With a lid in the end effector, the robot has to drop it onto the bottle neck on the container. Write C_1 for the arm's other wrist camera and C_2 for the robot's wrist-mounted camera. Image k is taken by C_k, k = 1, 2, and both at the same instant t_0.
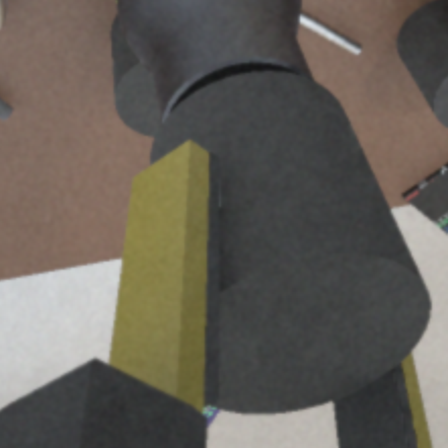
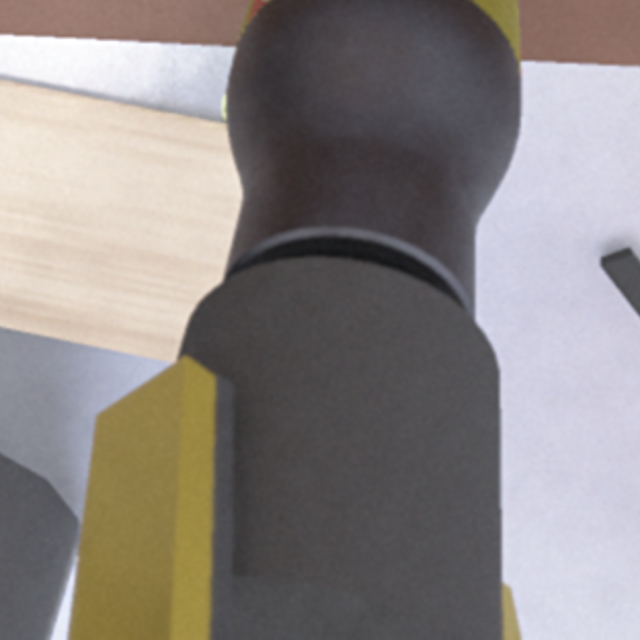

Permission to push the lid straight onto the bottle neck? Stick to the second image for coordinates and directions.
Yes. It's lined up and straight, so slide it straight on.
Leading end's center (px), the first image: x=250, y=149
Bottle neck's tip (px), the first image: x=243, y=124
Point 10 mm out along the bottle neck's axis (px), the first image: x=256, y=169
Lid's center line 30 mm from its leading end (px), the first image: x=301, y=326
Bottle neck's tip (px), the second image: x=343, y=324
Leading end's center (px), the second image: x=338, y=368
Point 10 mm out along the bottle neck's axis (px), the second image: x=334, y=402
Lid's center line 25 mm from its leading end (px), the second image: x=306, y=604
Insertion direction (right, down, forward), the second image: [0.17, -0.59, 0.79]
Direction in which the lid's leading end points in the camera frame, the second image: [0.18, -0.60, 0.78]
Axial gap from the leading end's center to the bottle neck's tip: 6 mm
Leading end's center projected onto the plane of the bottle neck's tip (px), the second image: x=343, y=325
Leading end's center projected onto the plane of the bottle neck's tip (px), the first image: x=244, y=124
